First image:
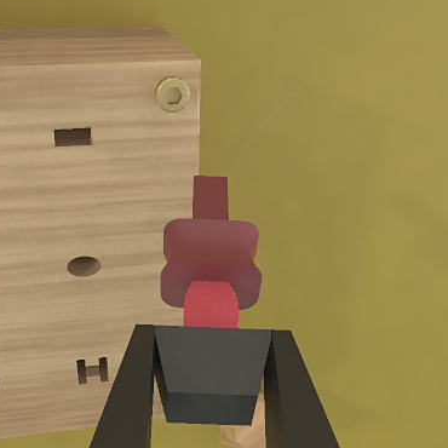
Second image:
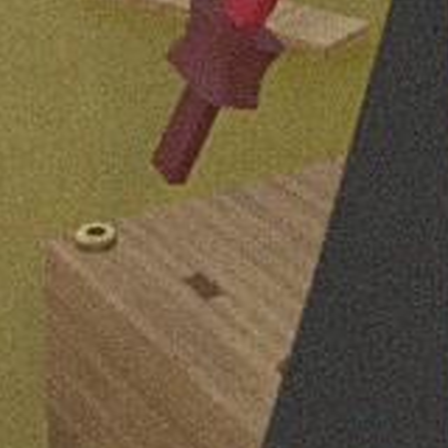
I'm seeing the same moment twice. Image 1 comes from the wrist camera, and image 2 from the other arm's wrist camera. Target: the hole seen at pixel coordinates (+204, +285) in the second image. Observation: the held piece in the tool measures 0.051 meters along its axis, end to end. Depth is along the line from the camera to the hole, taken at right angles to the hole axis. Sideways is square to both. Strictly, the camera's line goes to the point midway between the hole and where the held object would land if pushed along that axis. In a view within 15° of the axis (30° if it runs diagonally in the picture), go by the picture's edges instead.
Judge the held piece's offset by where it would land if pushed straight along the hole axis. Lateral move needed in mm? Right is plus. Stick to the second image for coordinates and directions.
5.7 mm
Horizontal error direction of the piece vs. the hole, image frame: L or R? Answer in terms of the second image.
L
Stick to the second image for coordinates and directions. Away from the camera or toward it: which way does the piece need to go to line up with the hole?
toward
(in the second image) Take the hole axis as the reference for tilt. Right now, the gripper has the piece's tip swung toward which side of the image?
Left
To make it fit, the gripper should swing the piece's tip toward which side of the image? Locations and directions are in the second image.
Right
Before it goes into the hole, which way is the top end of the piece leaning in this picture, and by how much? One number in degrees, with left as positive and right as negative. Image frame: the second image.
-22°
